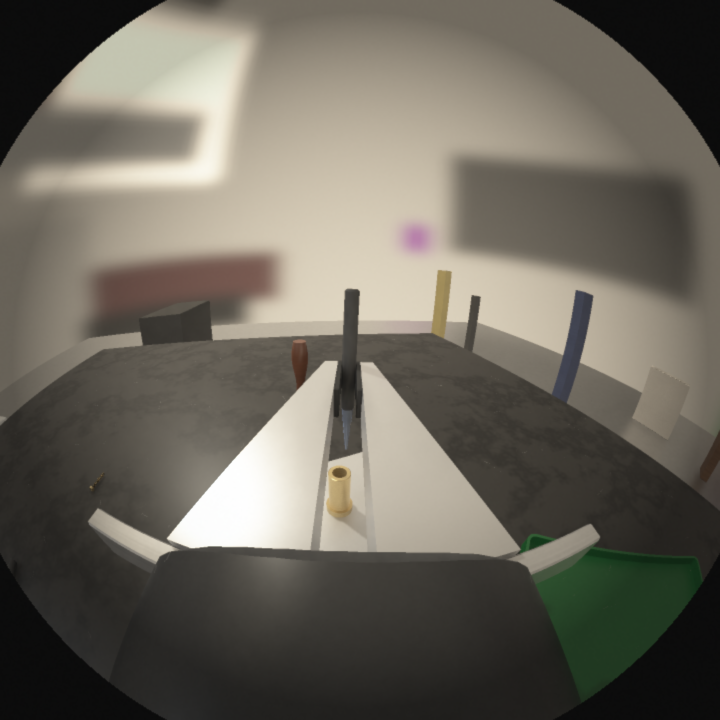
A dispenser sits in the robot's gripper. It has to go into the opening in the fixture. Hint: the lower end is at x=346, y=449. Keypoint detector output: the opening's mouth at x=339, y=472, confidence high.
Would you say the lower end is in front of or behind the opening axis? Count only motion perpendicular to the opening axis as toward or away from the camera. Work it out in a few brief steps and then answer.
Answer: Lower end at x=346, y=449, opening at x=339, y=472
Gap along the axis ≈ 9.3 mm
Pushed straight in, it lands at x=345, y=459
Its miss has a component of 13.2 px away from the viewer
Scale that way ≈ 1.06 px/mm
Offset = 13.2 / 1.06 = 12.5 mm
Final answer: behind
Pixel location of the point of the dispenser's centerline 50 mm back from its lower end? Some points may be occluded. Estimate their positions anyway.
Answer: x=348, y=377
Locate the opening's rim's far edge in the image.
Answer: x=339, y=467
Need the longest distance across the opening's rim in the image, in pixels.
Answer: 15 px
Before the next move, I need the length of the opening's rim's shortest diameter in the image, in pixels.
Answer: 10 px
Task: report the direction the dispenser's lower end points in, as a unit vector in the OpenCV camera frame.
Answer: [-0.05, 0.94, 0.32]
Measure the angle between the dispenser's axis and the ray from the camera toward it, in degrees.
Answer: 51°
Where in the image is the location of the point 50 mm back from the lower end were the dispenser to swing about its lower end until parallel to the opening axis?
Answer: x=348, y=377
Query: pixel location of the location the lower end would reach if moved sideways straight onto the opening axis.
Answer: x=339, y=461
